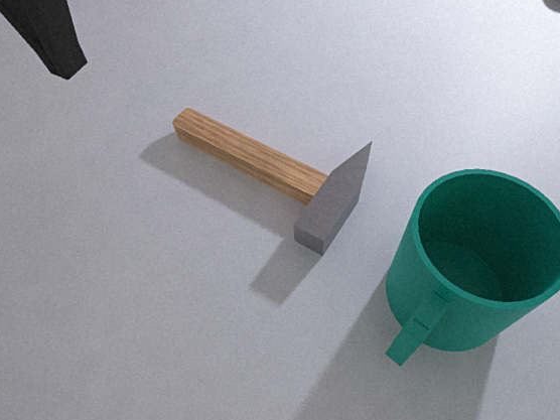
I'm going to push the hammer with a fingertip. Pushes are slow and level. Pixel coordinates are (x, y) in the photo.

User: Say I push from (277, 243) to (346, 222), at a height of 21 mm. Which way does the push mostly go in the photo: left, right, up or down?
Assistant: right

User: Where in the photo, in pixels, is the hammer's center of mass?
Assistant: (326, 197)

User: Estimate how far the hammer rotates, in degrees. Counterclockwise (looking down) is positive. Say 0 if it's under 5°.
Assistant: 32
